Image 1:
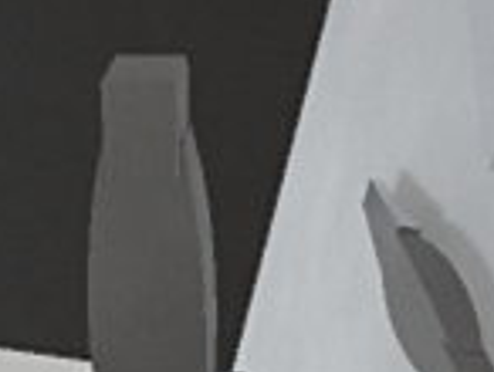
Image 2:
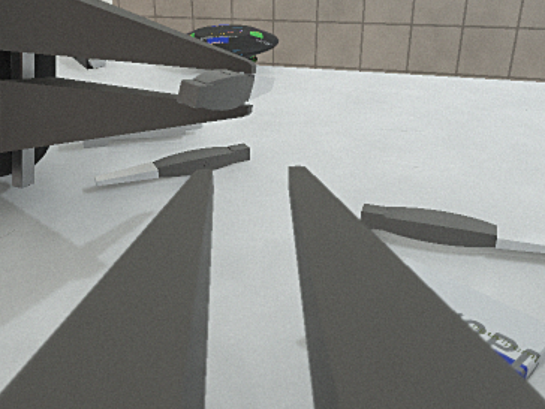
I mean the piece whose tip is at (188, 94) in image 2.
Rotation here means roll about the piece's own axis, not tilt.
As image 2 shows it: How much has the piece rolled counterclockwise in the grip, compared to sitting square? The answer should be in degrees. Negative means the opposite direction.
-10
